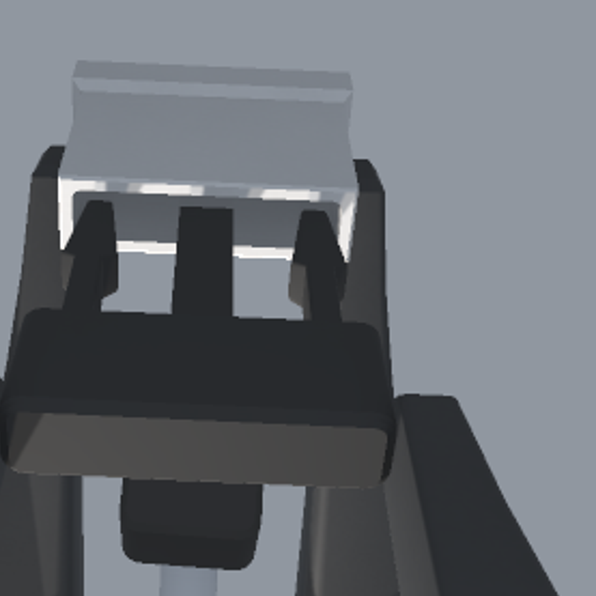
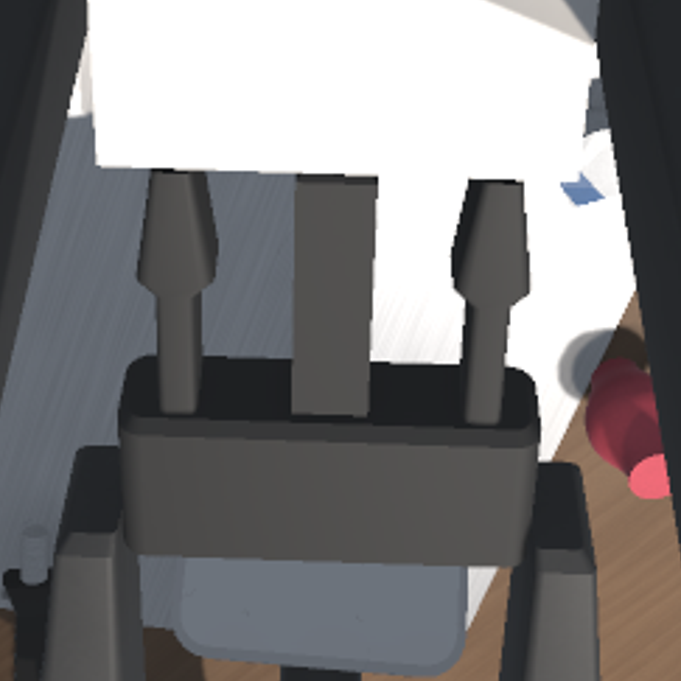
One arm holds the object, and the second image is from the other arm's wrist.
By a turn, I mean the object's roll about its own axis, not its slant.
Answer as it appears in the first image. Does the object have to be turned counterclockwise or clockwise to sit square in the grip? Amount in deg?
0°
